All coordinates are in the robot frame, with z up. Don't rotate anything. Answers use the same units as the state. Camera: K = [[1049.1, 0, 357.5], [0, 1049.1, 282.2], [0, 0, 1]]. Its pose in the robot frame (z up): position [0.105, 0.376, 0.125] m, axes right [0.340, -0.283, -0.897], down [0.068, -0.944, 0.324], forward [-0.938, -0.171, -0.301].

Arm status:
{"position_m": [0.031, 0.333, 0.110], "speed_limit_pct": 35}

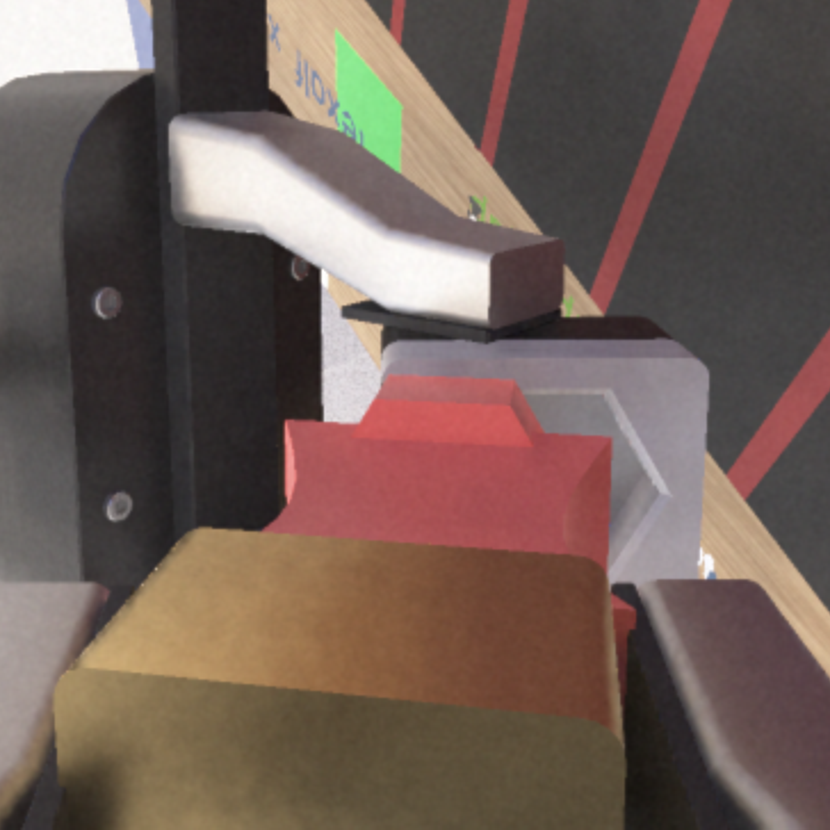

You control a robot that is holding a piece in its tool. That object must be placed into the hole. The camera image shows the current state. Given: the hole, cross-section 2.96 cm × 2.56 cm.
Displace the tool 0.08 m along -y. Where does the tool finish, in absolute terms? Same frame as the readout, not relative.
[0.031, 0.253, 0.110]
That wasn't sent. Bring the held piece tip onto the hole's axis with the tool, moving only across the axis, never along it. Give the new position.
[0.035, 0.324, 0.101]
